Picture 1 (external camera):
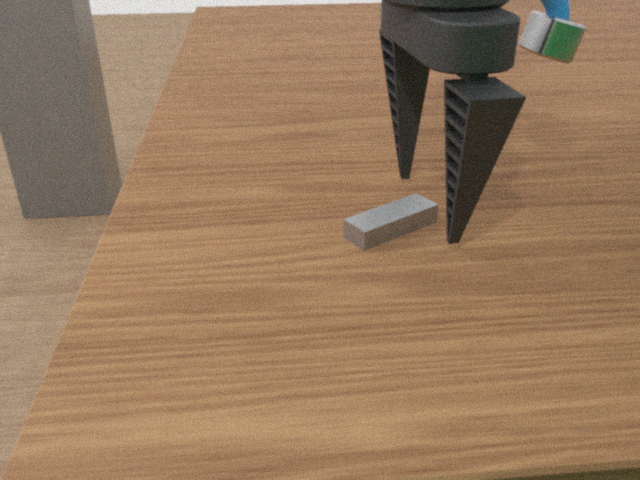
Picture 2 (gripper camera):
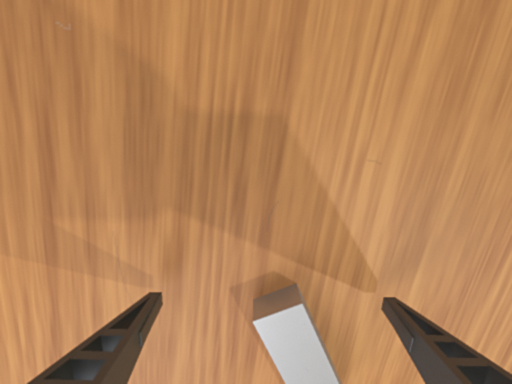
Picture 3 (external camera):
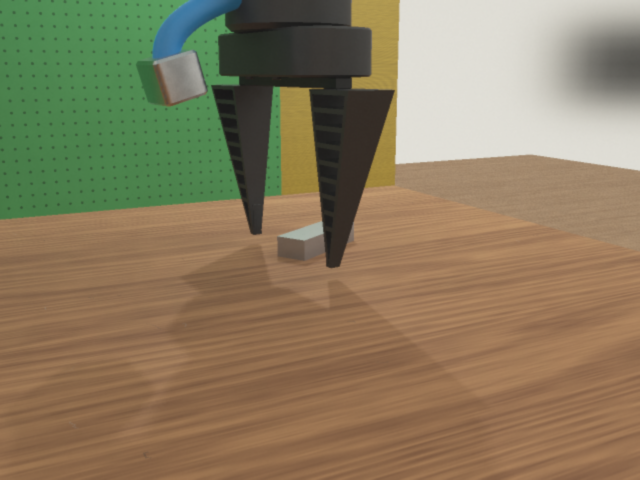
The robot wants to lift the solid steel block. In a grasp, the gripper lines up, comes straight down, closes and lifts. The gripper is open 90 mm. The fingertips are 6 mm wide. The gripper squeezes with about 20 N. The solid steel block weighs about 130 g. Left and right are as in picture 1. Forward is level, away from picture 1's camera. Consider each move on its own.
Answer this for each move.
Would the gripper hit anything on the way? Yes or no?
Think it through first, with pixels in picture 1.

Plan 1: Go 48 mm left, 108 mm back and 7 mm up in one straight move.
Path of the gripper's tip: (426, 206) to (364, 290)
Height above the table: 7 mm to 13 mm
After 61 mm, a finger hits the solid steel block at (382, 205).
Answer: Yes

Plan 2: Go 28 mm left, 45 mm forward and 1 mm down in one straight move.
Path of the gripper's tip: (426, 206) to (378, 179)
Height above the table: 7 mm to 6 mm
After 30 mm, a finger hits the solid steel block at (415, 212).
Answer: Yes
